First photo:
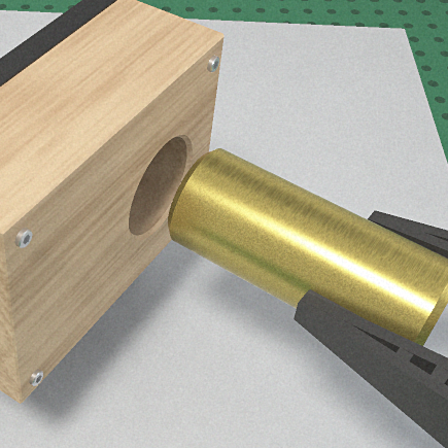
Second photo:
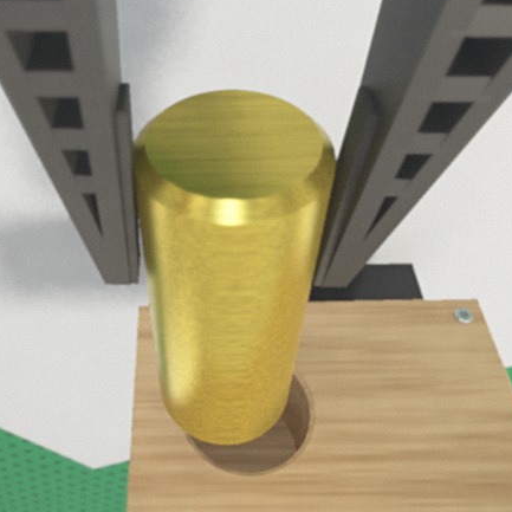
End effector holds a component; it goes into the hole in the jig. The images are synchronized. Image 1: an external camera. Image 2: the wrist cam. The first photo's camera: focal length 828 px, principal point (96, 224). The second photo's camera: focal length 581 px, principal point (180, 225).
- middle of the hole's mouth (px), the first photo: (161, 188)
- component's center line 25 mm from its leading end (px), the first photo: (276, 236)
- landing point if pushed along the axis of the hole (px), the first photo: (171, 182)
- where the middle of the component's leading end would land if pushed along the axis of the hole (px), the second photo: (223, 399)
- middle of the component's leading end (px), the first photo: (192, 192)
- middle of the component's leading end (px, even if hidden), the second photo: (223, 386)
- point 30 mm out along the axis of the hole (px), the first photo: (264, 238)
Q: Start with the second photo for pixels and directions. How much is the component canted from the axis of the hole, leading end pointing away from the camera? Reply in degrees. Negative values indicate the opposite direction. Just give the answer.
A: -2.3
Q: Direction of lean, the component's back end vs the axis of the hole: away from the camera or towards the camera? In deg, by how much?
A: 2.3 degrees away
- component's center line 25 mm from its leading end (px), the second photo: (226, 320)
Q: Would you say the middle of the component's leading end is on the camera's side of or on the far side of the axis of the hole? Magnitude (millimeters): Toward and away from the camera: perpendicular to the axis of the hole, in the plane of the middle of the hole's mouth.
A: 1.0 mm to the far side
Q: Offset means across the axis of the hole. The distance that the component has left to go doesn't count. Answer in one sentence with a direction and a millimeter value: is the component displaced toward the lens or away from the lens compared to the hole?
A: It is displaced 1.0 mm away from the lens.
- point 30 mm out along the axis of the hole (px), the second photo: (253, 336)
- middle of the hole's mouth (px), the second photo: (246, 405)
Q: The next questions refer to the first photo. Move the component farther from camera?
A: No
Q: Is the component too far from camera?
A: Yes
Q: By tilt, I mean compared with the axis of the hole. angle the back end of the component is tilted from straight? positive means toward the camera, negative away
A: -1.5°
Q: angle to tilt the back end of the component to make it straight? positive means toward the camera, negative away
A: +1.5°
